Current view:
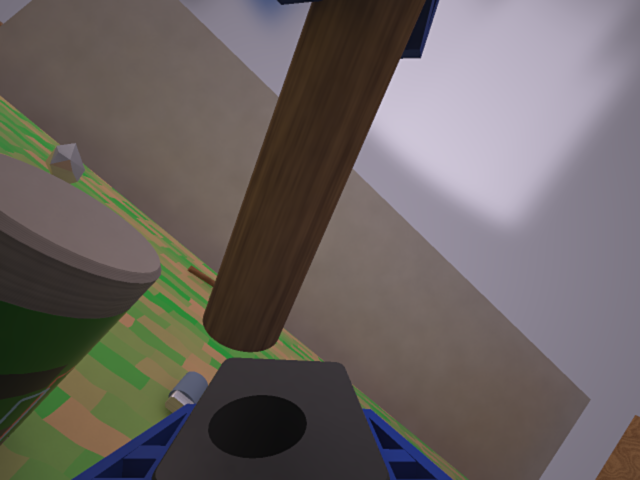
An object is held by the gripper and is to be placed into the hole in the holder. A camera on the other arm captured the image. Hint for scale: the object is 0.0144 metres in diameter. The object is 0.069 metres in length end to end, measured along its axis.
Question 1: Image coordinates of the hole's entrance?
(259, 421)

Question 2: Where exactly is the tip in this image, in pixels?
(243, 324)

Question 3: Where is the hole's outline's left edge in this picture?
(209, 423)

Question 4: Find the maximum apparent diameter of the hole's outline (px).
99 px

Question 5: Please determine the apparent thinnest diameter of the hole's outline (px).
63 px

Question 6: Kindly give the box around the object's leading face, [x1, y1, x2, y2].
[202, 301, 279, 352]

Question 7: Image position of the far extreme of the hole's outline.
(259, 395)

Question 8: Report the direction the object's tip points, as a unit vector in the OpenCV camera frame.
[-0.39, 0.89, 0.23]

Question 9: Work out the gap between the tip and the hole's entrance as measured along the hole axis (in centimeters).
1.54 cm

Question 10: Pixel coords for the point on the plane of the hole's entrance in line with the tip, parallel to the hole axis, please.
(235, 407)

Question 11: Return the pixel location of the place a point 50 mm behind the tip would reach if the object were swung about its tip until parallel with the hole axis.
(266, 64)

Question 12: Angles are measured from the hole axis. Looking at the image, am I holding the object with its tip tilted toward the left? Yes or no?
Yes

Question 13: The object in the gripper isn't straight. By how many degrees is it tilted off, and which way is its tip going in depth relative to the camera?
20°, tip away from the camera

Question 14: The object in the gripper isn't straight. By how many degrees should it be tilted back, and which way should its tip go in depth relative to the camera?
20°, tip toward the camera

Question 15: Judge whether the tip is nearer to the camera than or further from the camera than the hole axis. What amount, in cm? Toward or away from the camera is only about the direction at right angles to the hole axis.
further, 0.43 cm

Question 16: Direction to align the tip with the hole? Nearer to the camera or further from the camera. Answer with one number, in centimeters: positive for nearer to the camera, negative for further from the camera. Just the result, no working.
+0.43

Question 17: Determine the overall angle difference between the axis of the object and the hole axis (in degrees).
24°
